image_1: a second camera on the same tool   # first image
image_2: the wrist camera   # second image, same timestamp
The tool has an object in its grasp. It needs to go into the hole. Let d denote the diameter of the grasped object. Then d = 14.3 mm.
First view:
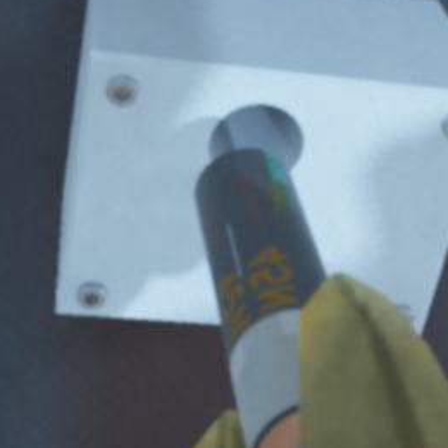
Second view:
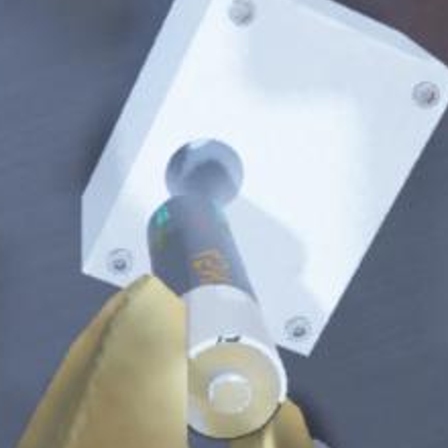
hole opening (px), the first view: [256, 145]
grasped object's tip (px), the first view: [243, 189]
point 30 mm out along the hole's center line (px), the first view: [281, 262]
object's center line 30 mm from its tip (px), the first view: [282, 327]
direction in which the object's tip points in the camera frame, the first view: [-0.17, -0.44, 0.88]
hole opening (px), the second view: [204, 175]
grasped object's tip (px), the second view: [187, 232]
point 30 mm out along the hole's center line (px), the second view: [226, 247]
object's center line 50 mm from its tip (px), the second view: [228, 390]
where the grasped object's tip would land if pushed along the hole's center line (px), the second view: [177, 190]
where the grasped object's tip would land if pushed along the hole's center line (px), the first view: [231, 124]
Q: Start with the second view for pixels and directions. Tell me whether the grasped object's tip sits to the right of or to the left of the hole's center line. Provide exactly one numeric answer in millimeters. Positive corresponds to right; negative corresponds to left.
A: -5.6
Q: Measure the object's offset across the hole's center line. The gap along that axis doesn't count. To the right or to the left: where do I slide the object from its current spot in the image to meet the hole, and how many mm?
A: To the right, 5.6 mm
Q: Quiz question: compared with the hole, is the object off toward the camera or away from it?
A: Away from it
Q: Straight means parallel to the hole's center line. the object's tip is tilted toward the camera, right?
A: no
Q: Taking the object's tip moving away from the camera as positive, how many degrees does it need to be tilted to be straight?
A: -3°
